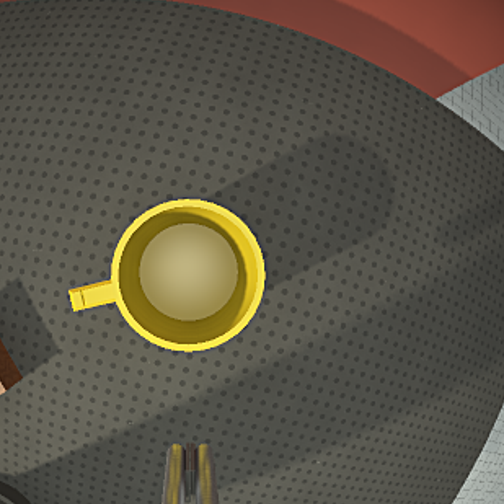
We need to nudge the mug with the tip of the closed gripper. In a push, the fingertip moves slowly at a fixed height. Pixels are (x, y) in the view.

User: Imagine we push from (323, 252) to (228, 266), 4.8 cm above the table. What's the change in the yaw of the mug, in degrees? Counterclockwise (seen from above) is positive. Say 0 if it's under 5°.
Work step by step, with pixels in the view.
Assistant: In the view, it goes mostly left.
The center of mass is at (178, 275).
The push's line passes through the center of mass.
Pushing left, through the center of mass, slides it with almost no turn.
Answer: 0
